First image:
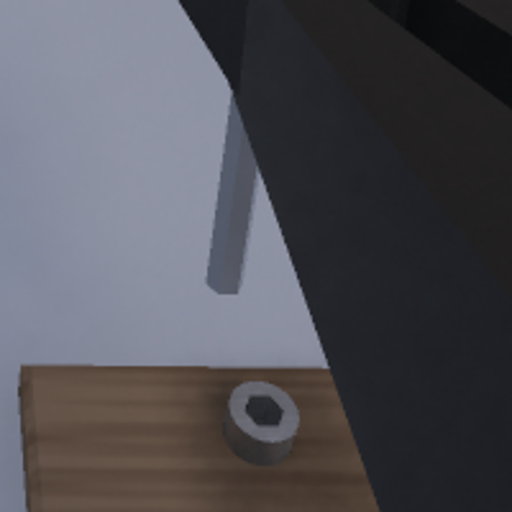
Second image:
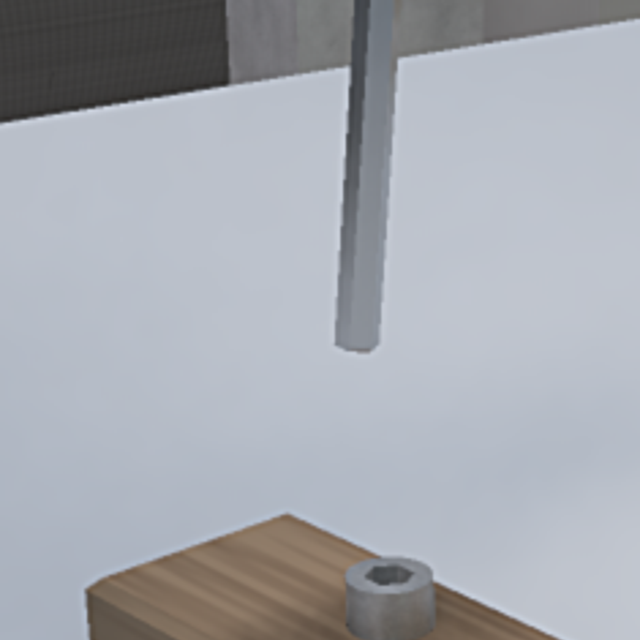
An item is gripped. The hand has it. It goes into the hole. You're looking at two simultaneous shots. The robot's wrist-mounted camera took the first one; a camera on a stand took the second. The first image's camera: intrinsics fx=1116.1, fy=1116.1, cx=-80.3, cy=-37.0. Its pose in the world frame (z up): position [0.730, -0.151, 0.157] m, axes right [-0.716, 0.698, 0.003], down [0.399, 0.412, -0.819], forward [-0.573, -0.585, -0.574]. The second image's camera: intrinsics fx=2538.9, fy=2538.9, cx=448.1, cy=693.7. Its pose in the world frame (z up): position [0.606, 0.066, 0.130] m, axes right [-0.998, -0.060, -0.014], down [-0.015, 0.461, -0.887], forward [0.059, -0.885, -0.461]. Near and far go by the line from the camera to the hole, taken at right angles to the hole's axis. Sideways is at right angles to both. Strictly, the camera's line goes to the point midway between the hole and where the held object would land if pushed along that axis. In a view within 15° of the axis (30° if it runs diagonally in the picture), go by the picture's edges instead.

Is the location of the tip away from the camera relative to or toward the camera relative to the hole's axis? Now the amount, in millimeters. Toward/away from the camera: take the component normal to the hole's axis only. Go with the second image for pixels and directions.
Away, 8.8 mm
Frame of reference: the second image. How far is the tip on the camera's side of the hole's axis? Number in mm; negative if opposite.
-8.8
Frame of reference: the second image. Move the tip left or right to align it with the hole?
Right
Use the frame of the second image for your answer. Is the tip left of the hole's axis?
Yes
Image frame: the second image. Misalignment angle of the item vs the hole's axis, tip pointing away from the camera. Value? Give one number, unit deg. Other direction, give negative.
-6
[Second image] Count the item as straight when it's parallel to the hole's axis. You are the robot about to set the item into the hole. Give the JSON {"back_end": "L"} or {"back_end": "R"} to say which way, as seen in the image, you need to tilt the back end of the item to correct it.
{"back_end": "L"}
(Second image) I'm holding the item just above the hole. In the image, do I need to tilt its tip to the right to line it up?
Yes
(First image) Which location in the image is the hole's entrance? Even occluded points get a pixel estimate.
(264, 410)
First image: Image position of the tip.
(224, 284)
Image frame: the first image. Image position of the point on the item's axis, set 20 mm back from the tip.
(241, 163)
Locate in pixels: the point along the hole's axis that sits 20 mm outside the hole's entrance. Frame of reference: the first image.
(291, 321)
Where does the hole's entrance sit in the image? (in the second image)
(389, 575)
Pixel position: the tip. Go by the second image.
(356, 347)
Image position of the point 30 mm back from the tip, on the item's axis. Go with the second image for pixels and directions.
(374, 63)
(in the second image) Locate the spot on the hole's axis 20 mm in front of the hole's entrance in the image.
(384, 402)
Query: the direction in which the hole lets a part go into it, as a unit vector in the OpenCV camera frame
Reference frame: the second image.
[0.01, 0.89, 0.46]
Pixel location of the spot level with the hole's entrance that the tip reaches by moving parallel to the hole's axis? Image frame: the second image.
(362, 542)
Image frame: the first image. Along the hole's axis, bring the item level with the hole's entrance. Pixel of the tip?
(198, 388)
